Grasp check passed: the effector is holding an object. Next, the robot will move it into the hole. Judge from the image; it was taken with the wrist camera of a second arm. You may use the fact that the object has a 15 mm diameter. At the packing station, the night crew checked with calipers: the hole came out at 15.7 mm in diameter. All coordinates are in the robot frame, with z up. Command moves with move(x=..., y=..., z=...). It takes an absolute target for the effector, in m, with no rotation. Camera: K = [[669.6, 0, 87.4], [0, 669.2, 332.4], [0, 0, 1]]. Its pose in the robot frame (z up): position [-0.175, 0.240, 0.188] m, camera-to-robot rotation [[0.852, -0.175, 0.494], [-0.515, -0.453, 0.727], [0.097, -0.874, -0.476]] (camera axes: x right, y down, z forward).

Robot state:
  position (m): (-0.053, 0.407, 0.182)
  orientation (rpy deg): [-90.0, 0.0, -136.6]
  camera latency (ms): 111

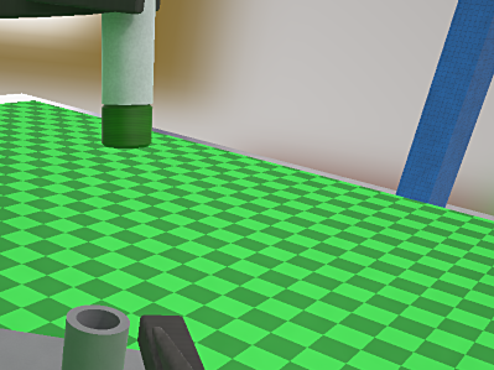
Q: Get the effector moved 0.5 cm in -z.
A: move(x=-0.053, y=0.407, z=0.177)

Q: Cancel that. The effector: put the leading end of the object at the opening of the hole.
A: move(x=-0.051, y=0.415, z=0.119)

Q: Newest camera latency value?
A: 111 ms
